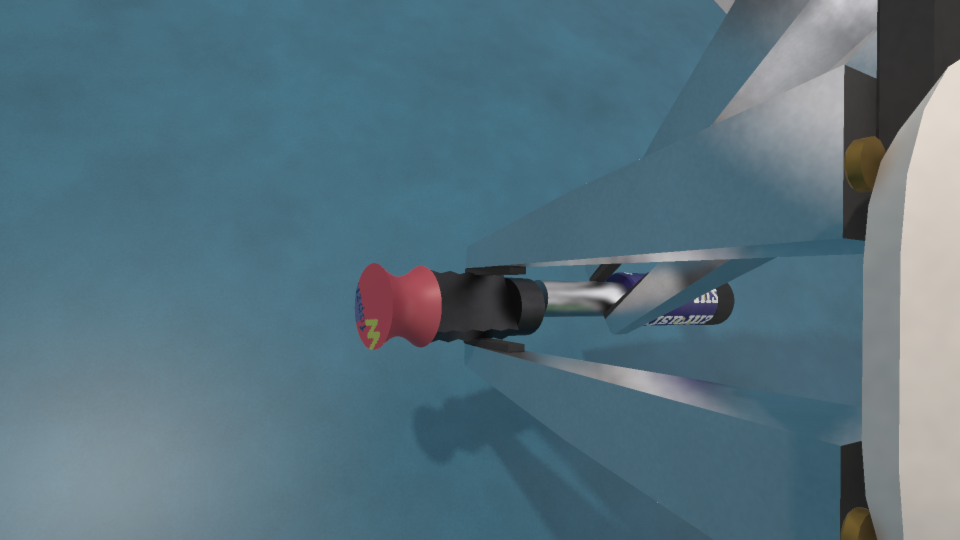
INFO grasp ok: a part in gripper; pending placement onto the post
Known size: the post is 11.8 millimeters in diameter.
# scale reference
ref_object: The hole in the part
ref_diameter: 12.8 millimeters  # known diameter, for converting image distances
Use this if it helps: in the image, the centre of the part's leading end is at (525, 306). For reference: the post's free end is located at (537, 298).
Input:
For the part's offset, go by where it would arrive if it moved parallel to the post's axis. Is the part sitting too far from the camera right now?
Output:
No

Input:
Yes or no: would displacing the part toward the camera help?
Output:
No

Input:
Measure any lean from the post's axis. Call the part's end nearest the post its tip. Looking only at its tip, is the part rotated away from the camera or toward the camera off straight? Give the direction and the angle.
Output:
Away from the camera, 9°

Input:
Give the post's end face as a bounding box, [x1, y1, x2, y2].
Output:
[527, 279, 548, 317]

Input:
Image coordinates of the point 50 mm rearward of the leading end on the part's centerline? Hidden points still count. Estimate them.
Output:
(377, 306)

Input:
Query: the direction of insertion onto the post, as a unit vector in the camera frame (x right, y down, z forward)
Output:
[0.87, 0.02, 0.48]

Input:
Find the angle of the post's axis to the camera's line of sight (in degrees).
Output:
55°

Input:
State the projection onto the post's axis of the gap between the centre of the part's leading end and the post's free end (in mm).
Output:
5.1 mm

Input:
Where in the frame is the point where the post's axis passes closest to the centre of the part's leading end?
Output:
(523, 298)

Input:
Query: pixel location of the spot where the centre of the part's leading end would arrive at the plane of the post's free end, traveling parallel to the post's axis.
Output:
(539, 306)

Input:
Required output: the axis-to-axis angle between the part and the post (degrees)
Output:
9°
